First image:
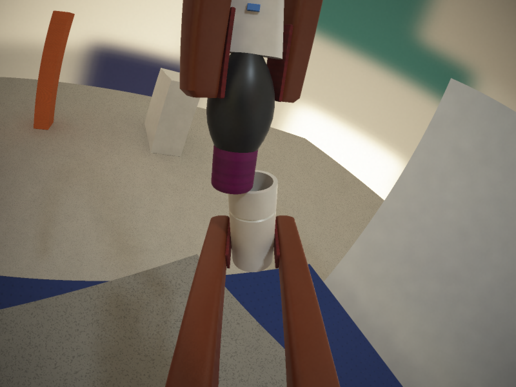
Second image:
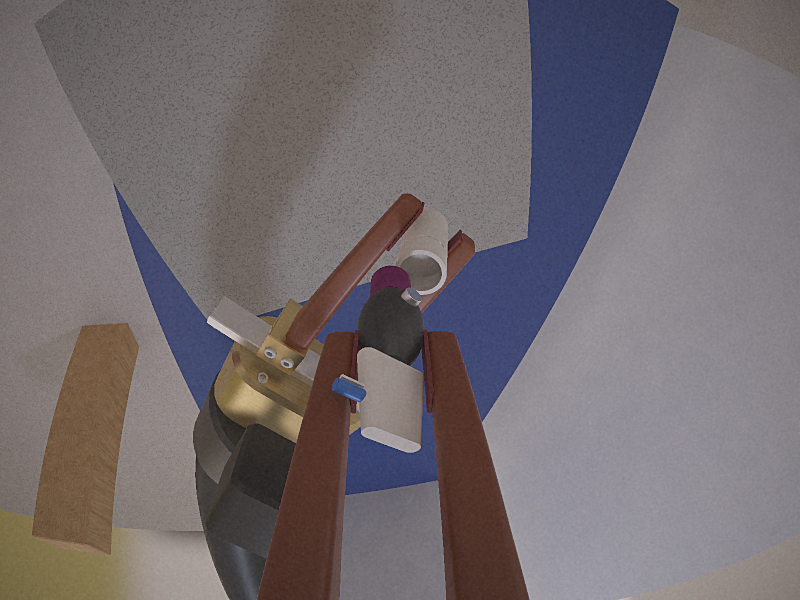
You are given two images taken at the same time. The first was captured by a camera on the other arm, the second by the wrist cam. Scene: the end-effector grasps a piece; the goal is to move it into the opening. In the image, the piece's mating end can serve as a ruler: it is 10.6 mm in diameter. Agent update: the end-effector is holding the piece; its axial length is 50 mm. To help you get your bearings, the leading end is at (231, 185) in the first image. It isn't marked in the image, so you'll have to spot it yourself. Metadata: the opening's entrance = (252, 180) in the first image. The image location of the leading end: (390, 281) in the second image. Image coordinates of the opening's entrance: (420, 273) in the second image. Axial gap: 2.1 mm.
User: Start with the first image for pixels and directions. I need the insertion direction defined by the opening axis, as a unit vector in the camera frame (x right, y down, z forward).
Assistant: [0.00, 0.85, 0.53]

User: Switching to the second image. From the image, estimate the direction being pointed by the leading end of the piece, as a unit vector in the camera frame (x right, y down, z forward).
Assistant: [-0.01, -0.60, 0.80]

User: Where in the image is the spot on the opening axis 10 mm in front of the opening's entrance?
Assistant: (417, 293)

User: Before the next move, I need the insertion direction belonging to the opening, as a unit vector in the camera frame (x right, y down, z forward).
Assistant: [0.14, -0.58, 0.80]

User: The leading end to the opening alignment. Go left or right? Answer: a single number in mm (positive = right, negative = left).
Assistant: 7.4

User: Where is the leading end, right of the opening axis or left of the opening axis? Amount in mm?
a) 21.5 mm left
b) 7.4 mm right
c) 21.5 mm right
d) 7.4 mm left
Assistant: d

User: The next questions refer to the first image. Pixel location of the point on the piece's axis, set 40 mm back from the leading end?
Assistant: (252, 19)

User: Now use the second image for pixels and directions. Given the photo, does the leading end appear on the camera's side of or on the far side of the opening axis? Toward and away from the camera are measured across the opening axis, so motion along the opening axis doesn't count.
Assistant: far side

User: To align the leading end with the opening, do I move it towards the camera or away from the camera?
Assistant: towards

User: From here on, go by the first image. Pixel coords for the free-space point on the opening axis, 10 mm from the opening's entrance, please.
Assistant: (252, 146)

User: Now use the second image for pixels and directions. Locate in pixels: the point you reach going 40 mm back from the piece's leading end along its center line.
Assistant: (391, 397)

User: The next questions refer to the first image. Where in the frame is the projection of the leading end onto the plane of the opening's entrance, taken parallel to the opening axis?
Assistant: (232, 192)

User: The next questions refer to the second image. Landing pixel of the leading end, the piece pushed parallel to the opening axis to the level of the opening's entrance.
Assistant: (391, 277)

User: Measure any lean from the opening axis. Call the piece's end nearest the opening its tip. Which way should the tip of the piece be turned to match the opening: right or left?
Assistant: Right

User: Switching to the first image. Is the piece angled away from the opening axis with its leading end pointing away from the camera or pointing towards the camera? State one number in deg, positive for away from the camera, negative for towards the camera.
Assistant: -4

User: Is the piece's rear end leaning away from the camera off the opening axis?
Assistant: yes
